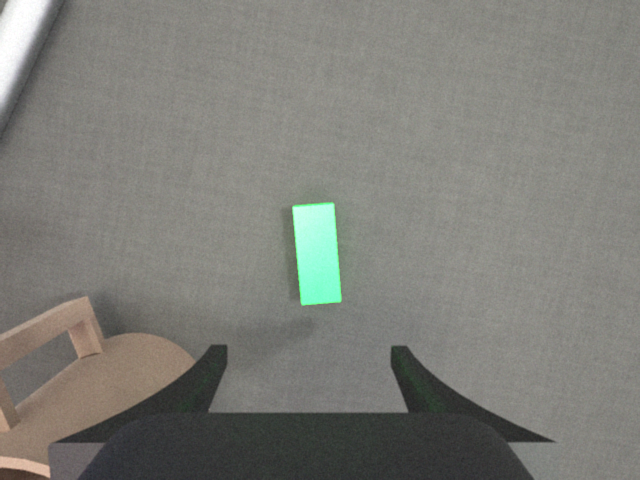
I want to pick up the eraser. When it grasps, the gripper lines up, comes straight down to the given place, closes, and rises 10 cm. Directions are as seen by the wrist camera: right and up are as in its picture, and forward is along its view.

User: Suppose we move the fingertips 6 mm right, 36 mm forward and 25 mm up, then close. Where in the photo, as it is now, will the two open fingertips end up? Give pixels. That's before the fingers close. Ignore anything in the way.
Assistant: (256, 281) and (390, 283)

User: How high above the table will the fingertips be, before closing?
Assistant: 18 mm

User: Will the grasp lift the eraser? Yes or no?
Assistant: No

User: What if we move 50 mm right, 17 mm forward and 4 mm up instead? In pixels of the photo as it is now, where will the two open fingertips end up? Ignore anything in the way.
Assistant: (349, 334) and (497, 335)

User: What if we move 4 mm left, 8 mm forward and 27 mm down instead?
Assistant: (222, 412) and (377, 412)
